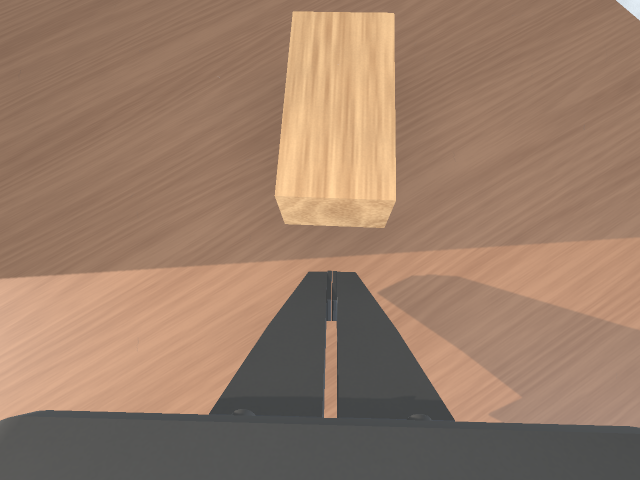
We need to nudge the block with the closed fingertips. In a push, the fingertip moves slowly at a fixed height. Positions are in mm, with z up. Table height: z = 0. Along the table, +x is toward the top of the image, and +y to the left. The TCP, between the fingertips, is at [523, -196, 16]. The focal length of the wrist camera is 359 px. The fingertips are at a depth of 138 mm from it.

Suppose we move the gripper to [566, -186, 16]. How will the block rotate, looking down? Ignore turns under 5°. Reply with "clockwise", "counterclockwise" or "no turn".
clockwise
